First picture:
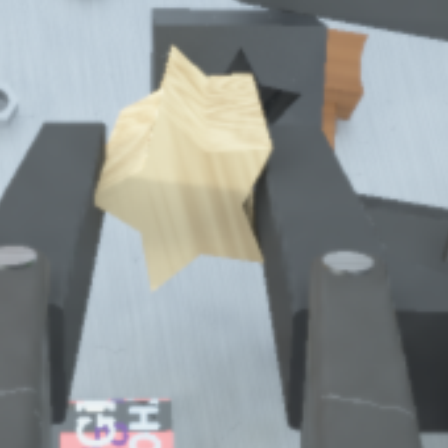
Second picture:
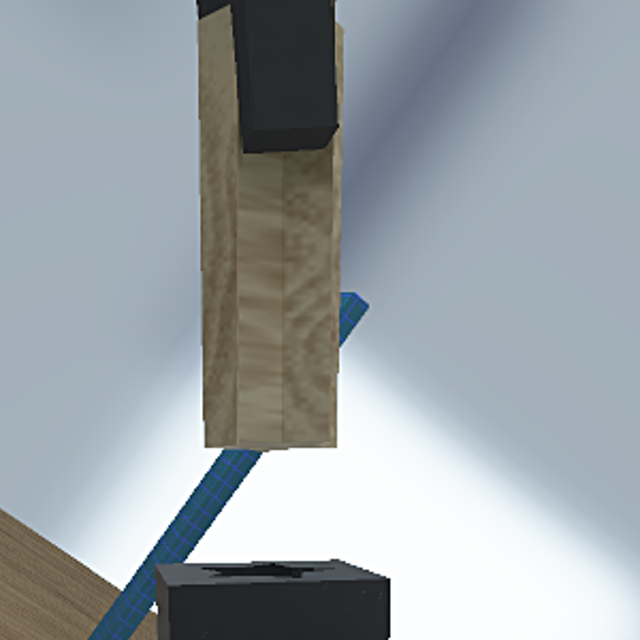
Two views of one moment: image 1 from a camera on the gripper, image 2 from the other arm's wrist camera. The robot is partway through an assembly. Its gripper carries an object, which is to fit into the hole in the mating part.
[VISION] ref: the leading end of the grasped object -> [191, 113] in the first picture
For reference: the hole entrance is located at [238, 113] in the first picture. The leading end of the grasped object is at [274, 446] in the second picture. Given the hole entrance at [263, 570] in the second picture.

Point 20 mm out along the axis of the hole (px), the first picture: [248, 135]
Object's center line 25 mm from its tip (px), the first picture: [190, 141]
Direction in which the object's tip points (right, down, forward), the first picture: [0.06, -0.29, 0.96]
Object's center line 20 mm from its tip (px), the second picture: [274, 318]
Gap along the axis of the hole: 19.6 mm
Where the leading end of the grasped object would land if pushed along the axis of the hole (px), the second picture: [274, 564]
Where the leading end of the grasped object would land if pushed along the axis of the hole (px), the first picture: [186, 94]
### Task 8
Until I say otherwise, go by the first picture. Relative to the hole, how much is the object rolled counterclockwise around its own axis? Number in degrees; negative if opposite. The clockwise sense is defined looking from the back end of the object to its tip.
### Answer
+17
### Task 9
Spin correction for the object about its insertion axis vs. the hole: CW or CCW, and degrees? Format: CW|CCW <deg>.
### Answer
CW 17
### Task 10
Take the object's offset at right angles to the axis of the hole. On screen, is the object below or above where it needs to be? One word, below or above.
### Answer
above
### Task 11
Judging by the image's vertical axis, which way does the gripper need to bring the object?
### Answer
Down
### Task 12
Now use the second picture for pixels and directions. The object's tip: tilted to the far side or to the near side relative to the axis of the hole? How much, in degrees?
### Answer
4 degrees to the near side
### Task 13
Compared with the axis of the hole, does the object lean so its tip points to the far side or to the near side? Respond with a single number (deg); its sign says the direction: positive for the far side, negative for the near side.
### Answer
-4
